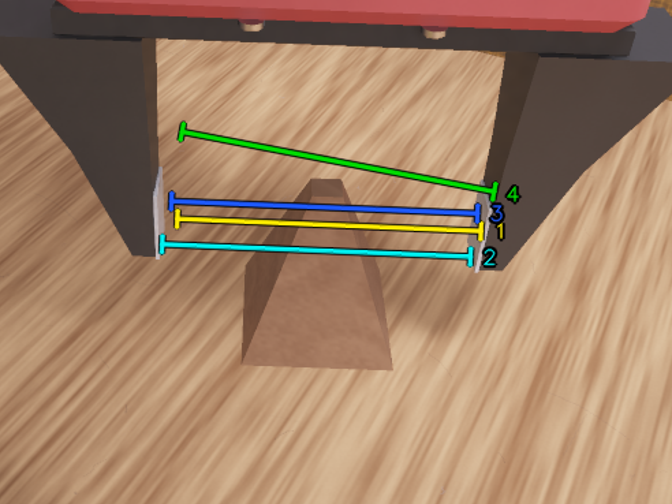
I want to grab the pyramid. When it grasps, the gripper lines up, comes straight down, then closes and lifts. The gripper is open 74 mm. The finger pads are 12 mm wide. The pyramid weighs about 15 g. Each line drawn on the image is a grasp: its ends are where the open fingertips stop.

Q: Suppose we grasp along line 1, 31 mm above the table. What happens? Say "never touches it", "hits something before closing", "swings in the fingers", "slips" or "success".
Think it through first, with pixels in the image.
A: Open fingertips: (177, 218) and (480, 231)
Way in: clear.
The fingers overlap it by 10 mm from their tips.
Width at the pads: 14 mm
Once gripped, the pads press on it about 20° from head-on.
Weight: about 15 g
Center of mass: (318, 279), 1 mm horizontally from the middle of where it's gripped
The pads can hold that.
Answer: success
